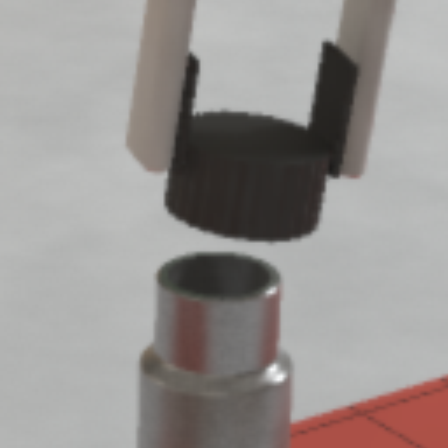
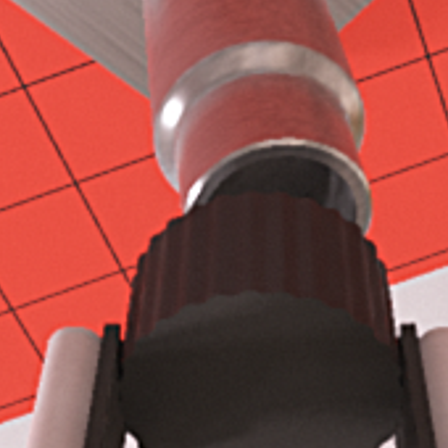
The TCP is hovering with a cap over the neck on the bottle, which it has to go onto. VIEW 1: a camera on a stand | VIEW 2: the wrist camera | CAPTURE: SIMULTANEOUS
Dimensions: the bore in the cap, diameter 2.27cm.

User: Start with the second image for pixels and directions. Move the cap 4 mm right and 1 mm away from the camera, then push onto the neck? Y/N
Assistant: No. Swing the cap's back end 7° right, pivoting on its leading end. Then make that move, and slide it straight on.
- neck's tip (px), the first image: (218, 275)
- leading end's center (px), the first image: (241, 212)
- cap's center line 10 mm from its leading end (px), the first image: (250, 158)
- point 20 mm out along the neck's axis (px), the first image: (222, 167)
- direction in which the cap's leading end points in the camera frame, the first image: [-0.10, 0.91, 0.40]
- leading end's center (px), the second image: (260, 294)
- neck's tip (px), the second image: (279, 220)
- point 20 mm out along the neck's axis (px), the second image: (308, 355)
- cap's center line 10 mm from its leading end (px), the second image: (260, 369)
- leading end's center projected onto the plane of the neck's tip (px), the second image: (247, 222)
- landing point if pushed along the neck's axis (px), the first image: (238, 273)
